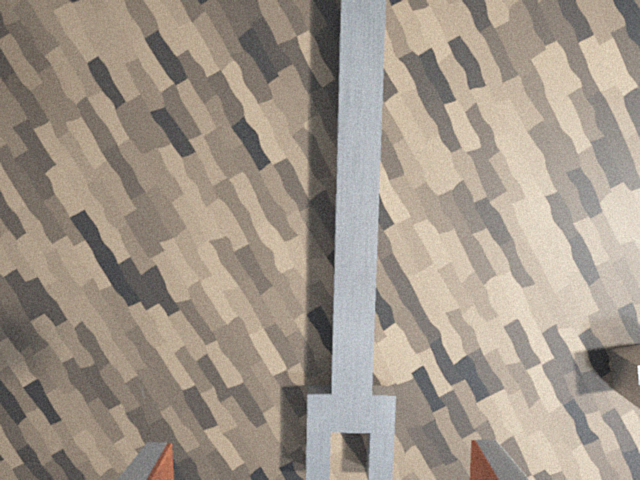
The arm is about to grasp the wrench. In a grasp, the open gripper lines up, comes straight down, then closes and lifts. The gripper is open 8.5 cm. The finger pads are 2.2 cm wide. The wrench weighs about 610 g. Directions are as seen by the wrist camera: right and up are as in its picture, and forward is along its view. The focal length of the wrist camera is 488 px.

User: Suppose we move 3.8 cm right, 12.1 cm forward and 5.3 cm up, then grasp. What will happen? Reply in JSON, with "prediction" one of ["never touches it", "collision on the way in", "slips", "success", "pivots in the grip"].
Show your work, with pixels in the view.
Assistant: Open fingertips: (313, 268) and (472, 267)
Their height above the table: 0.3 cm
Way in: clear.
The fingers overlap it by 1.0 cm from their tips.
Width at the pads: 2.1 cm
Once gripped, the pads press on it head-on.
Weight: about 610 g
Center of mass: (354, 268), 0.1 cm horizontally from the middle of where it's gripped
The pads can hold that.
Answer: {"prediction": "success"}

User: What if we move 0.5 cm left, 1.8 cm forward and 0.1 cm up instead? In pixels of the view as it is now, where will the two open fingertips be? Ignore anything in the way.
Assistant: (173, 447) and (436, 444)

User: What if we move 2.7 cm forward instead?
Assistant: (197, 439) and (445, 436)
